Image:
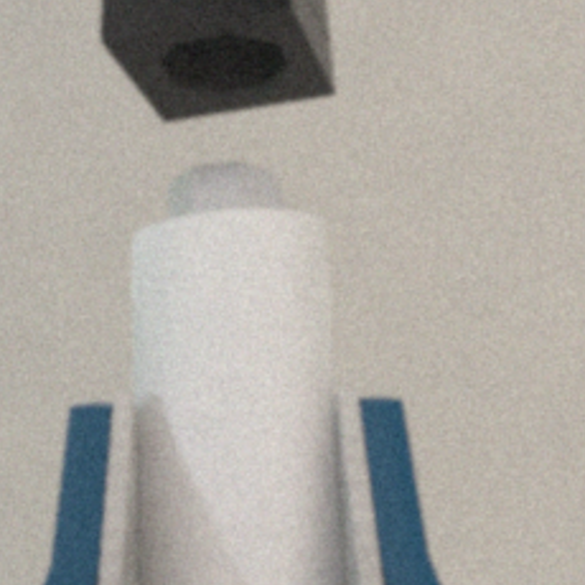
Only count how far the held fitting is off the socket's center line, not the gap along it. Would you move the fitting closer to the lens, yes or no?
Yes
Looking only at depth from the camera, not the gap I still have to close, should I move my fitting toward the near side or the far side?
Toward the near side.
